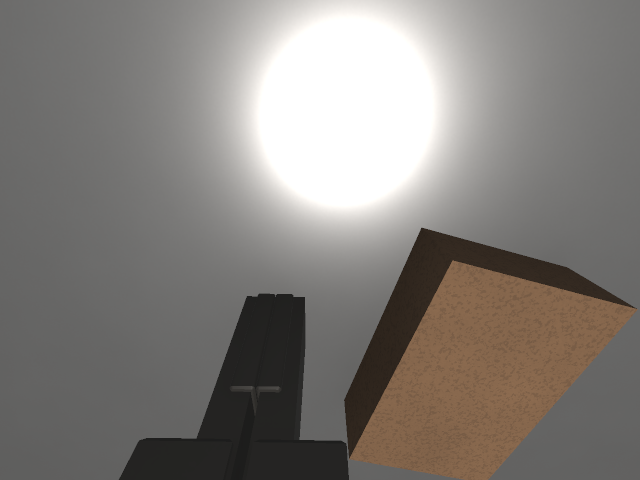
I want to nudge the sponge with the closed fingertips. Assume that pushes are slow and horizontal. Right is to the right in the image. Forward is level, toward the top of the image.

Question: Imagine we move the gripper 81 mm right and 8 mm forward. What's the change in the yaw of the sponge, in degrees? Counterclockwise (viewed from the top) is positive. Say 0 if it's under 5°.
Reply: -38
